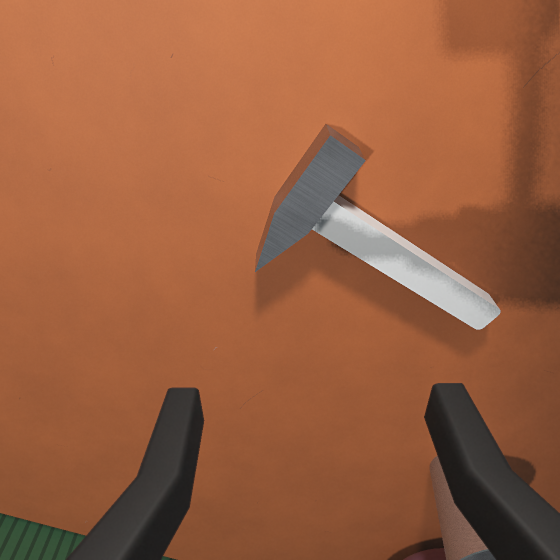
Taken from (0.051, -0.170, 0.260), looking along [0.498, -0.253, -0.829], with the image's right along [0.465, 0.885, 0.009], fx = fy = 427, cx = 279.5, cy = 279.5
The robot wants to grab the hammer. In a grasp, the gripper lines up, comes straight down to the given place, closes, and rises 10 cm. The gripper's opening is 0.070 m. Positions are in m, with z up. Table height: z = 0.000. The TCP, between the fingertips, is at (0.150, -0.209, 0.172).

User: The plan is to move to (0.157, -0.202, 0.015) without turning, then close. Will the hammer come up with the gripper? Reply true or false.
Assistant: true

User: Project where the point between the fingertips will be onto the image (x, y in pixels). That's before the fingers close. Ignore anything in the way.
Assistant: (310, 205)

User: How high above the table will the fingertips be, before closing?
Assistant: 0.015 m

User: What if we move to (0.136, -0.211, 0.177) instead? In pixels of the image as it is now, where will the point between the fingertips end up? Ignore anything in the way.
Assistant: (286, 391)

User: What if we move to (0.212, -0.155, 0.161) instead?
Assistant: (513, 433)
